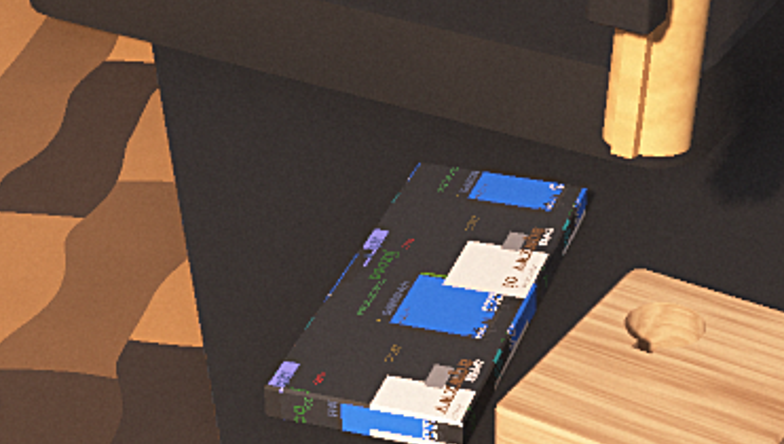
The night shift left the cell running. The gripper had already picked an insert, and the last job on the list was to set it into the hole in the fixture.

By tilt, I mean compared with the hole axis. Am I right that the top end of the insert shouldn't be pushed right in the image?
Yes
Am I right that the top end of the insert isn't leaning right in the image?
No
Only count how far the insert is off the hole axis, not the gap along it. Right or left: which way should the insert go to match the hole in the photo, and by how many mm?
Right, 5 mm
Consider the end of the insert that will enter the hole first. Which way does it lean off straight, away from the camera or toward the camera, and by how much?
Toward the camera, 7°
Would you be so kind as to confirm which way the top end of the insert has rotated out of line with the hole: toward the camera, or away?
Away
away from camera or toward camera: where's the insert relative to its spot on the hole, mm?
toward camera, 11 mm
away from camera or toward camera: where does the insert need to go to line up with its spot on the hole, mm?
away from camera, 11 mm
